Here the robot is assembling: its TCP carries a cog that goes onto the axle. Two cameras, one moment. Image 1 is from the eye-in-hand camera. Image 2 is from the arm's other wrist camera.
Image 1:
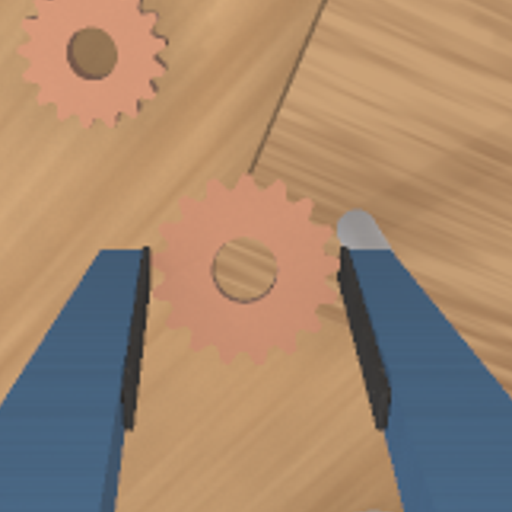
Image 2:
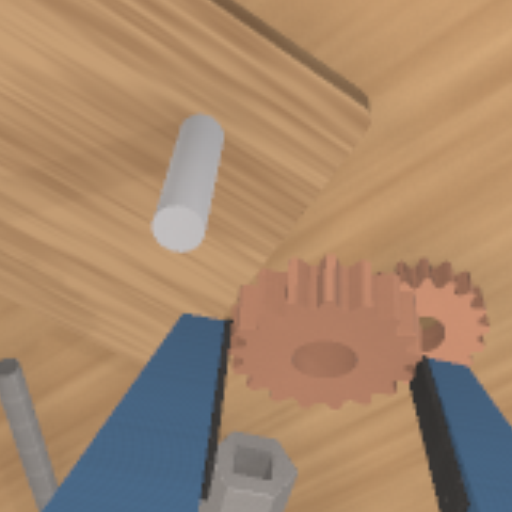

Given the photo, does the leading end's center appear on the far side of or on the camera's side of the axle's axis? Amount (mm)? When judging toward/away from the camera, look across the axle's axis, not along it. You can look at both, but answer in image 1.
13.9 mm to the camera's side
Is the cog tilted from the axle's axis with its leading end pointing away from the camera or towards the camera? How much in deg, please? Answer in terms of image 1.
16.9° away
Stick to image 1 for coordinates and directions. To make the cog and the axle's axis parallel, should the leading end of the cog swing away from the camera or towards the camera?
Towards
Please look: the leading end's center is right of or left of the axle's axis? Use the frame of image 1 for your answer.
Left
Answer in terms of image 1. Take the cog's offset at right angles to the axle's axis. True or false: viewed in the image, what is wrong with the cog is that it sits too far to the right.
False
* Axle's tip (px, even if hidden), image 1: (386, 287)
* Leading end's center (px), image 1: (245, 268)
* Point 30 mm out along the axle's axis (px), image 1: (427, 364)
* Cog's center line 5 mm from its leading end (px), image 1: (244, 269)
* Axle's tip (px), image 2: (178, 229)
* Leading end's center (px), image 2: (325, 316)
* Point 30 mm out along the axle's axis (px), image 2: (148, 348)
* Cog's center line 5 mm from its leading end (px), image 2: (324, 342)
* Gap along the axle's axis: 7.4 mm
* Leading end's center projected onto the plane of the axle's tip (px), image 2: (324, 290)
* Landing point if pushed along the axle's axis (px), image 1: (243, 253)
